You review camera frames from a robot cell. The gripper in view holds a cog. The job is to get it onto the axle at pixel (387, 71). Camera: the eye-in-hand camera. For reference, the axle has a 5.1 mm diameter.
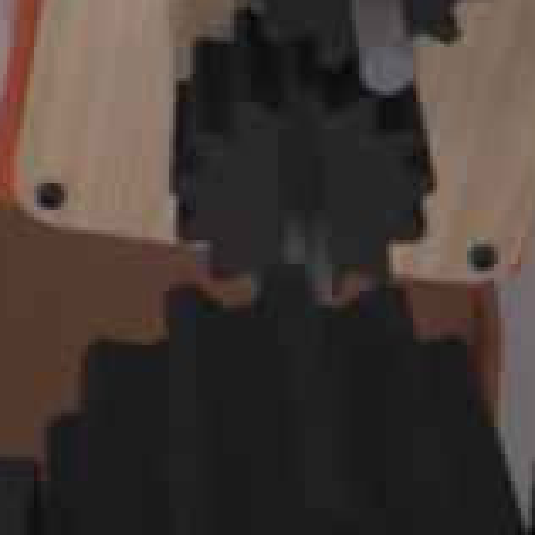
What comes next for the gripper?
Swing the cog's tail end 4 degrees left, pivoting on its leading end. Move the cog 13 mm right and 1 mm to the near side. Then guide it straight on.
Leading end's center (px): (271, 444)
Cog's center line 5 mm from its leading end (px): (277, 501)
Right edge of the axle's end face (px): (412, 69)
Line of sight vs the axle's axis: 35 degrees
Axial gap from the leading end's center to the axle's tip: 44 mm
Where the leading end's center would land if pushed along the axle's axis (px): (258, 90)
